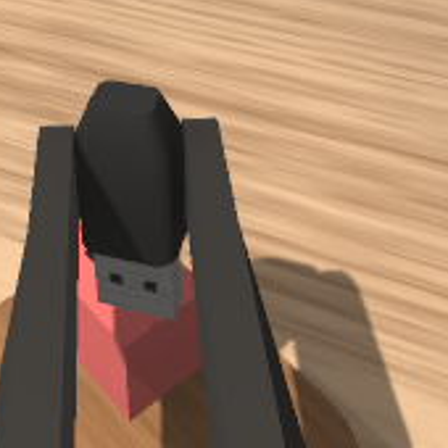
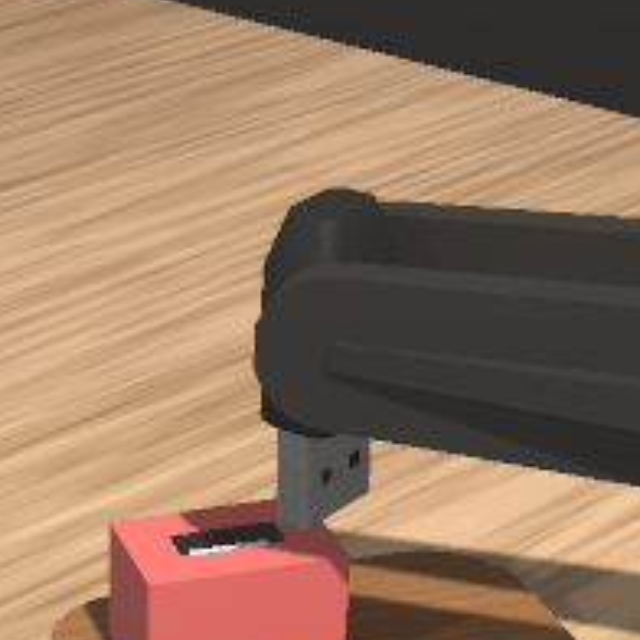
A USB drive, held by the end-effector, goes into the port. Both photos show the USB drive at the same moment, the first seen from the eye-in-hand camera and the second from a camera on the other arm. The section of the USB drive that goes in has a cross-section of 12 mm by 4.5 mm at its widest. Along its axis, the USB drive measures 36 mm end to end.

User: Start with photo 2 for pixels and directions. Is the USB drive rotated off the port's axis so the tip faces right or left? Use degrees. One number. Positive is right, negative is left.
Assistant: 1
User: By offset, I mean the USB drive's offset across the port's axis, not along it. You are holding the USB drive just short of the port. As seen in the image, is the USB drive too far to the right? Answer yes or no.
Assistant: Yes
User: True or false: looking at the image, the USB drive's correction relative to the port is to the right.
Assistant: False
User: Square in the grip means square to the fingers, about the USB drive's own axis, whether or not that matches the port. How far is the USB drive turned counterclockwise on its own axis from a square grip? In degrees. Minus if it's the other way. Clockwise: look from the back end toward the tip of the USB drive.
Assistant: -20
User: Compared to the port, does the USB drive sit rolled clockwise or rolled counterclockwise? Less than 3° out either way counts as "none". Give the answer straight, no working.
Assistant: counterclockwise
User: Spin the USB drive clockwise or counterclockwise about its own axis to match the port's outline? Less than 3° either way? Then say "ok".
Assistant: clockwise
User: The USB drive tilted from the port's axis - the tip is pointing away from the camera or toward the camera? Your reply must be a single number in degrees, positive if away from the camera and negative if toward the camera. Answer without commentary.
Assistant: 1
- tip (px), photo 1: [140, 300]
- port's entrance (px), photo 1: [119, 268]
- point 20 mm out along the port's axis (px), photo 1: [112, 167]
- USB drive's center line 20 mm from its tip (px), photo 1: [131, 191]
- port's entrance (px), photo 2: [227, 538]
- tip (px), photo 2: [322, 506]
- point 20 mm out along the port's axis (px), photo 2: [232, 378]
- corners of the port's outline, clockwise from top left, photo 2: [167, 536], [272, 520], [287, 541], [181, 556]
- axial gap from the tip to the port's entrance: 4 mm
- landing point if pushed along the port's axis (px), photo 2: [321, 540]
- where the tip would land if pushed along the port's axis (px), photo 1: [141, 321]
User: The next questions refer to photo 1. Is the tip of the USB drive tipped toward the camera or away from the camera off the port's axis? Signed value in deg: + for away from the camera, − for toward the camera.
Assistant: -1
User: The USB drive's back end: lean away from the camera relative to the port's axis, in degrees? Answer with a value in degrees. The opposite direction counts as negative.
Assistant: 1
